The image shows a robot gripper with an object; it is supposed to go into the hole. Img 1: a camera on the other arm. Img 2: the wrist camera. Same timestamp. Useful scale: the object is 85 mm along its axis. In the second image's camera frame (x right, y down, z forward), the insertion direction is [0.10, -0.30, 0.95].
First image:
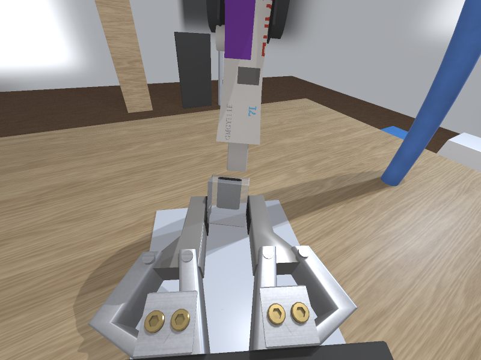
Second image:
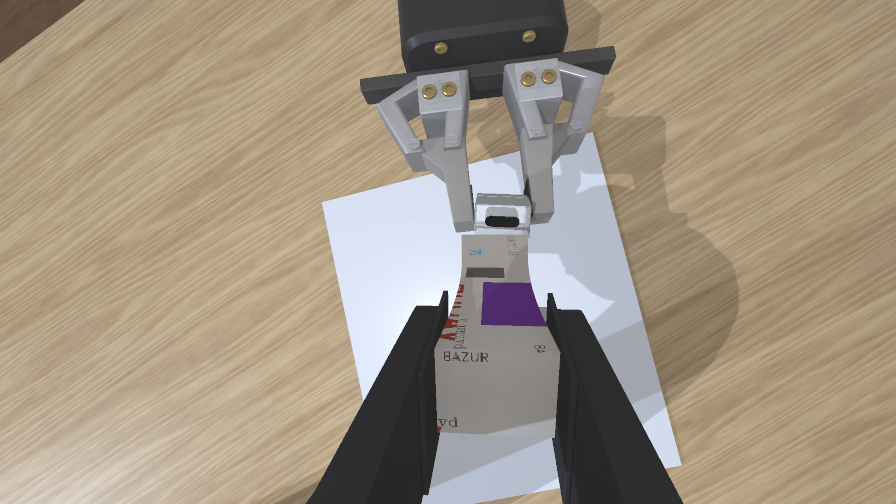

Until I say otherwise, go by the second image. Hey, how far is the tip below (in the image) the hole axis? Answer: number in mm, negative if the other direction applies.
8
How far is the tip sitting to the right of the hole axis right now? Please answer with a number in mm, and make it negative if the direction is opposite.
-3
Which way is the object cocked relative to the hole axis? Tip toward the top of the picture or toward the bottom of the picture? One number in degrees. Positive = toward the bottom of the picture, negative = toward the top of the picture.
-1
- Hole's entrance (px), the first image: (229, 179)
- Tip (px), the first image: (236, 170)
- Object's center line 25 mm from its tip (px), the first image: (239, 123)
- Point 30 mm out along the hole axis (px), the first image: (234, 117)
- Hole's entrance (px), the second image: (502, 221)
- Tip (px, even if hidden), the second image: (494, 245)
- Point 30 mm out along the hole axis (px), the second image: (503, 245)
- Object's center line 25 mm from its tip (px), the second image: (494, 270)
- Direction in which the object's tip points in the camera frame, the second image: [0.10, -0.32, 0.94]
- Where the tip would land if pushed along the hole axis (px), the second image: (494, 243)
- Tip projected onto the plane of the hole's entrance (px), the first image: (236, 174)
